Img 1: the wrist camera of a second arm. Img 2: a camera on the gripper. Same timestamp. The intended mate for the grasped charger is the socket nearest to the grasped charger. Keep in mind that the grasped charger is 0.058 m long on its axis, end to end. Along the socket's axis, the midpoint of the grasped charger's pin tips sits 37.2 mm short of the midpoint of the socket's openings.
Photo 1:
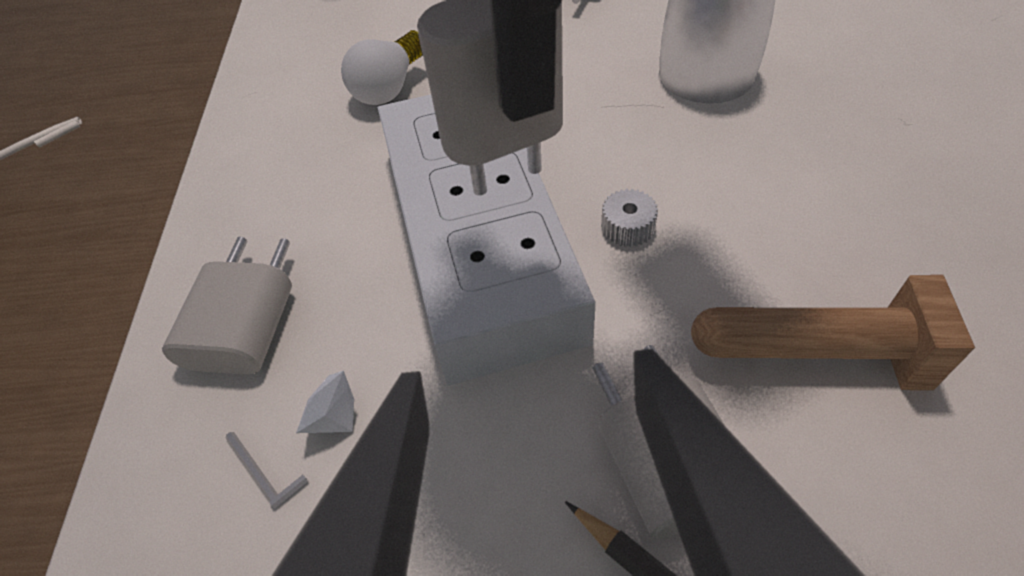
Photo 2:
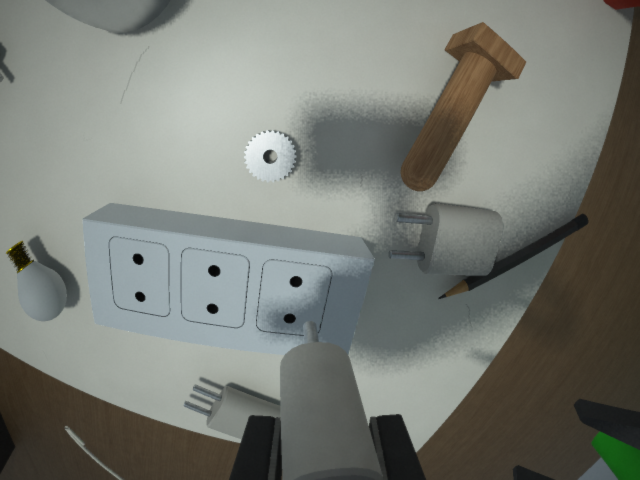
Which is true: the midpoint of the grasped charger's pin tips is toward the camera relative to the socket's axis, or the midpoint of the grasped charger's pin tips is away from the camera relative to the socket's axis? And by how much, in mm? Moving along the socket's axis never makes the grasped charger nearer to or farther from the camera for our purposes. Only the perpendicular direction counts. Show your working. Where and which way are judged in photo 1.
Photo 1: tip at (508, 180), socket at (502, 249)
Photo 2: tip at (309, 348), socket at (292, 300)
Let g be the gap along the axis, d the offset away from photo 1's camera, and s the offset to the right in photo 1
s ≈ 4.5 mm
In photo 1 it looks 21.2 mm out along the axis: 0.64 g + 0.77 d - 0.01 s = 21.2
In photo 2 it looks 16.5 mm out along the axis: 0.51 g - 0.31 d - 0.8 s = 16.5
Solving: g = 37.3 mm, d = -3.4 mm
So: 3.4 mm toward

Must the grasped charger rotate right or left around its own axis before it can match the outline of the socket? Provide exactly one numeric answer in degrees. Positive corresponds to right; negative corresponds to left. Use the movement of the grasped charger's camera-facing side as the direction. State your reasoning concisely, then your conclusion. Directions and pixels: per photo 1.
Across its tip, its midline runs from (474, 194) to (540, 168)
Matched to the socket, that would run from (472, 189) to (543, 172)
So it's rolled about 10° right
So: -10

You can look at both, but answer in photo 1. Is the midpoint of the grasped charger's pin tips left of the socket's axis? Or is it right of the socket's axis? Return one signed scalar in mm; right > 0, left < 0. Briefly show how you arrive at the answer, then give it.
Tip at (508, 180), socket at (502, 249)
Gap along the axis ≈ 37.2 mm
Pushed straight in, it lands at (515, 255)
Its miss has a component of 12.5 px right
Scale that way ≈ 2.77 px/mm
Offset = 12.5 / 2.77 = 4.5 mm
So: +4.5

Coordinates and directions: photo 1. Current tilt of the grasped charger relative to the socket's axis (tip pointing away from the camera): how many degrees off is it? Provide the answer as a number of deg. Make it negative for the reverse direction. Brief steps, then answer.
Tip at (508, 180)
50 mm back along its center line: (492, 37)
If it were straight, that would be at (492, 37)
The difference has a component of 0.0 px toward the camera
At about 2.28 px/mm, that's 0.0 / 2.28 = 0.0 mm
Its back end leans asin(0.0 / 50) = 0° that way
So: 0

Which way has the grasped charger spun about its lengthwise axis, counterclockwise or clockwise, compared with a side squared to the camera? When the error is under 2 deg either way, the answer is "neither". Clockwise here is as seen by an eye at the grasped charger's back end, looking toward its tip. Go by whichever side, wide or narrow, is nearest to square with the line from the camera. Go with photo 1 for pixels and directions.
Counterclockwise

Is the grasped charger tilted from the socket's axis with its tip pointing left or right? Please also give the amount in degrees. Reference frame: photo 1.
0 deg

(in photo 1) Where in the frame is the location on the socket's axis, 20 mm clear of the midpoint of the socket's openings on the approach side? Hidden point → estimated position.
(497, 212)

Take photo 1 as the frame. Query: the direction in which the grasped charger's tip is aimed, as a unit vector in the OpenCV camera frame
[0.07, 0.60, 0.80]

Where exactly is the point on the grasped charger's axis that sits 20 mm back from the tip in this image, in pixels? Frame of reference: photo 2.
(315, 390)

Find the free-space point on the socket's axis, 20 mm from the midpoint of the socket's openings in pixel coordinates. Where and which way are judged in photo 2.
(294, 327)

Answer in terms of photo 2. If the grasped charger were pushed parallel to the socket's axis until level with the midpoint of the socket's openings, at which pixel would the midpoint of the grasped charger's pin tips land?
(303, 294)

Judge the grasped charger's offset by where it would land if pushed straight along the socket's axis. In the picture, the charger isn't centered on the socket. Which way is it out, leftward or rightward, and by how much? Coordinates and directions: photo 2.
Rightward, 4.8 mm

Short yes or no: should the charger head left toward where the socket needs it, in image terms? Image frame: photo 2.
Yes
